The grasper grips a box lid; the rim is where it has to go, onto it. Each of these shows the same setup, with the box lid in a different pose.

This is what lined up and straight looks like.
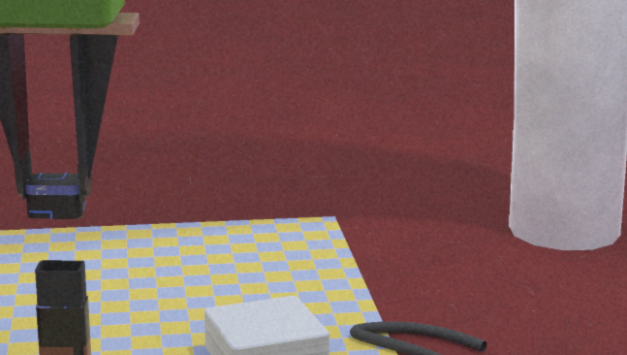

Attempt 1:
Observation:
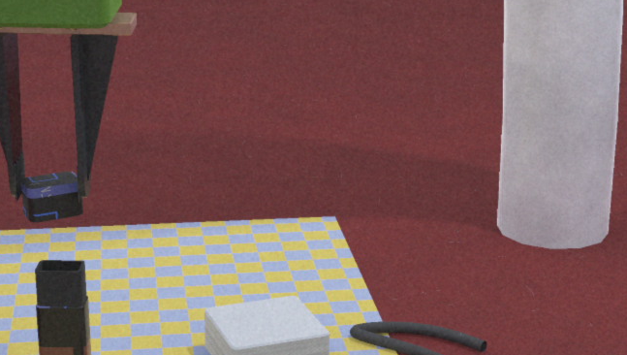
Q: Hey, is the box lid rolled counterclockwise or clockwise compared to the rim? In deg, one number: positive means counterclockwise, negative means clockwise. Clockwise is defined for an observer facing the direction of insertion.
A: 26

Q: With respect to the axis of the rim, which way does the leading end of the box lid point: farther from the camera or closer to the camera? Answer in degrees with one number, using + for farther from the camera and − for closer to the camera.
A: 0
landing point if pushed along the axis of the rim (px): x=56, y=268

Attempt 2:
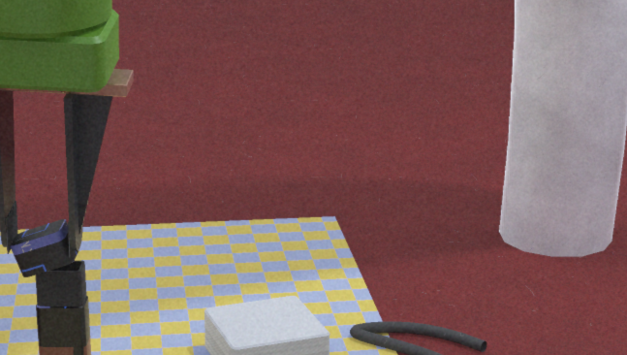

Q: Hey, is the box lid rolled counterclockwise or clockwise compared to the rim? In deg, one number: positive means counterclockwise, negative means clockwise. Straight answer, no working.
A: 0

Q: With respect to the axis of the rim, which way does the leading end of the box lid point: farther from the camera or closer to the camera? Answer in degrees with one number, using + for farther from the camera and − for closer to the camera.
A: -5
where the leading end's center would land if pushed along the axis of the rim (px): x=52, y=280

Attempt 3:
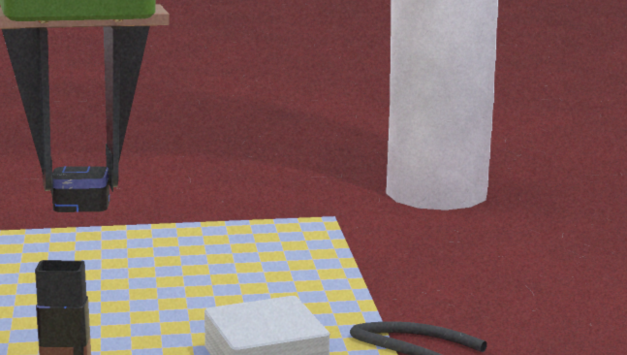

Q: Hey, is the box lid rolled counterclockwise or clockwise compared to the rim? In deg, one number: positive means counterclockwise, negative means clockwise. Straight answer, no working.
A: 2

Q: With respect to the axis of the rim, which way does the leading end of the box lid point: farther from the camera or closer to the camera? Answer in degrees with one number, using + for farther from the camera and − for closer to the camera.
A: 1
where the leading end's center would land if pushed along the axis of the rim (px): x=84, y=261

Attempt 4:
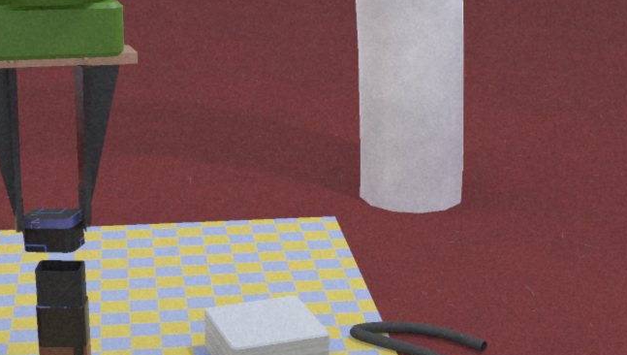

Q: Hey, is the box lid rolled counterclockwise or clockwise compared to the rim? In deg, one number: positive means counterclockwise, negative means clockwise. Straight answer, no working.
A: -12

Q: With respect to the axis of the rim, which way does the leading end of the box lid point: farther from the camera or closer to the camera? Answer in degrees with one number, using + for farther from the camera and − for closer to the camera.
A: -5
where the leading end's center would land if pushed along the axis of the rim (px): x=56, y=266

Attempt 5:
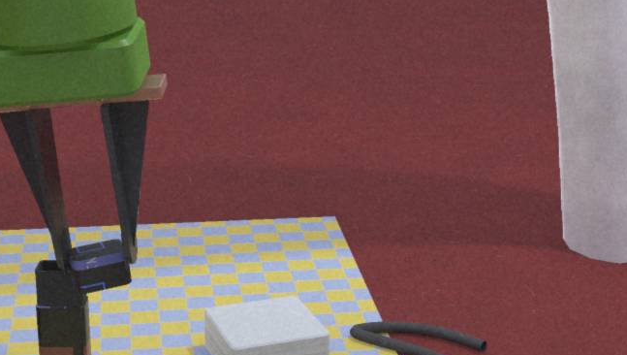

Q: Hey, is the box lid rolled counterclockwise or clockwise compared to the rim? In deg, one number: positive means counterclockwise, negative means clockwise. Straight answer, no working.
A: 21
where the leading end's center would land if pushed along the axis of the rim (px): x=102, y=285

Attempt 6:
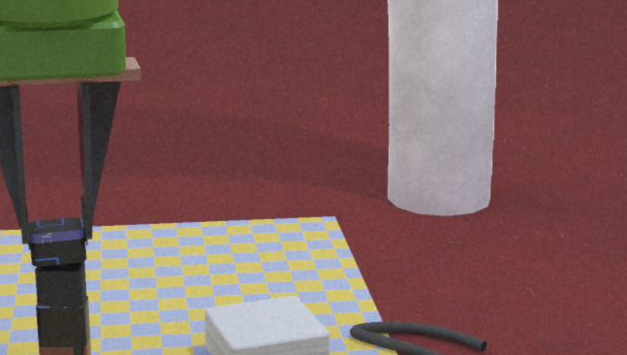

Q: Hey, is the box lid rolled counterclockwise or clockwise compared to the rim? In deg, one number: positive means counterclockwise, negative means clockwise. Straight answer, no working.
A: 14
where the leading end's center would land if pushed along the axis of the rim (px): x=59, y=267

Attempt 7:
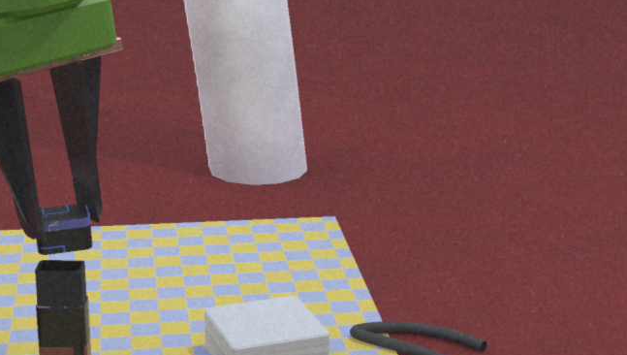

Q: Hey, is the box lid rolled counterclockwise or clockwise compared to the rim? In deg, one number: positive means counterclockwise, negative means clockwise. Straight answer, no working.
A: 15

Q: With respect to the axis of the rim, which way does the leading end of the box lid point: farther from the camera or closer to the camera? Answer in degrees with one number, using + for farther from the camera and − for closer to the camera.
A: 3
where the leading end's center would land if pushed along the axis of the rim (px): x=65, y=264
